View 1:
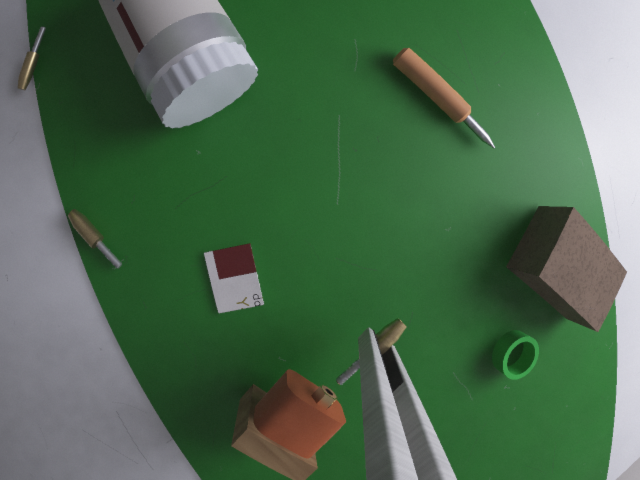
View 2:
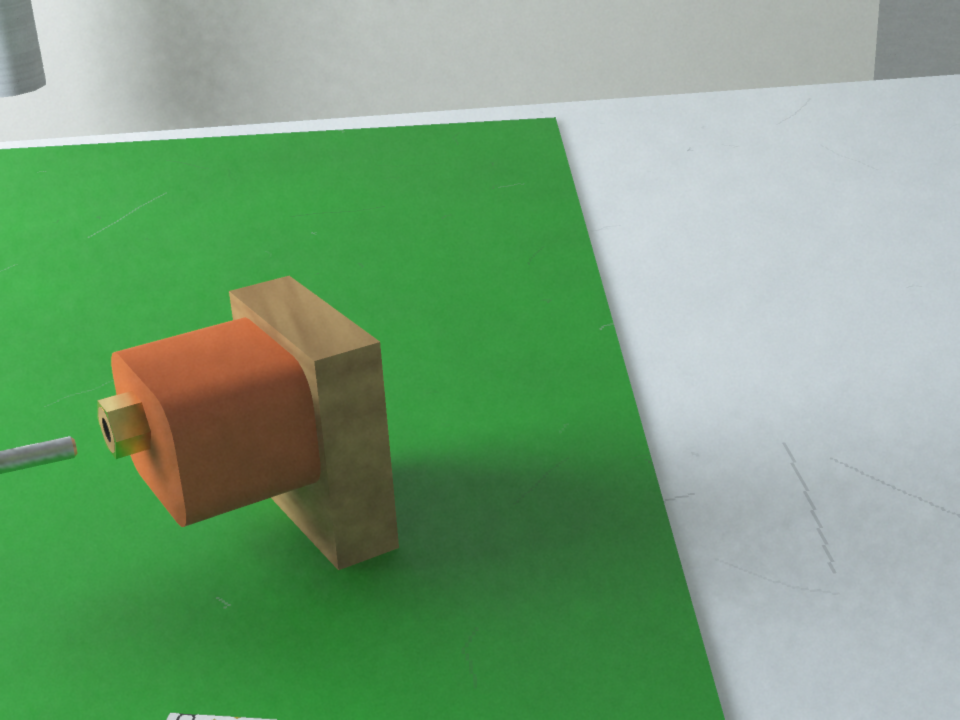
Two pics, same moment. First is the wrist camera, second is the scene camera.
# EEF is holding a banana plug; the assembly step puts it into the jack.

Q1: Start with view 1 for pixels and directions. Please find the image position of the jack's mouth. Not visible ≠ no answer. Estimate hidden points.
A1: [329, 392]
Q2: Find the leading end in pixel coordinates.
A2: [337, 382]
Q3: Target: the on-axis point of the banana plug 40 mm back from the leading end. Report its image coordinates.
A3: [400, 323]
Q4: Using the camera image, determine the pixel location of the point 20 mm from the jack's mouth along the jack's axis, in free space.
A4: [356, 360]
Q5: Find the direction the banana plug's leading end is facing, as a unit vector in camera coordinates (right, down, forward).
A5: [-0.71, 0.71, 0.03]
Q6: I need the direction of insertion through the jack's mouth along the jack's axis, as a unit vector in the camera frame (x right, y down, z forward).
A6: [-0.63, 0.78, 0.01]
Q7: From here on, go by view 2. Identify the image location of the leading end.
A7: [75, 446]
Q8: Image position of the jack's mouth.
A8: [106, 429]
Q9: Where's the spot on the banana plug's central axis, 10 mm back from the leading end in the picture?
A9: [18, 458]
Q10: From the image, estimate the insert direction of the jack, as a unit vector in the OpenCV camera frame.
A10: [0.85, -0.26, 0.45]
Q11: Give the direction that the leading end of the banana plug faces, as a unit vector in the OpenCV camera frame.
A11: [0.90, -0.19, 0.39]
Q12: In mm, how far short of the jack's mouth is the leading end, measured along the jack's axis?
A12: 6 mm
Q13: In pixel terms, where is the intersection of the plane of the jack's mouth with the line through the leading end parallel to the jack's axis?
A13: [106, 437]
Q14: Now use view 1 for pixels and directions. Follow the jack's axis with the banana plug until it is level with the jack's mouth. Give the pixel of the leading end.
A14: [330, 391]
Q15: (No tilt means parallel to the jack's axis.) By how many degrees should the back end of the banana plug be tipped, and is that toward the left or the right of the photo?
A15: 6°, toward the left.
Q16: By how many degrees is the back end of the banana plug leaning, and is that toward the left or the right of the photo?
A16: 6°, toward the right.
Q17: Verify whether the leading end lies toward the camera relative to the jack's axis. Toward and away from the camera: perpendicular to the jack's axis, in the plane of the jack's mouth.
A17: no
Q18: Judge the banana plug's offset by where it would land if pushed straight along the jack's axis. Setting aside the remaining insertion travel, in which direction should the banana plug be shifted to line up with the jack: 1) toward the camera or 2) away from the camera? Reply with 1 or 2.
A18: 1
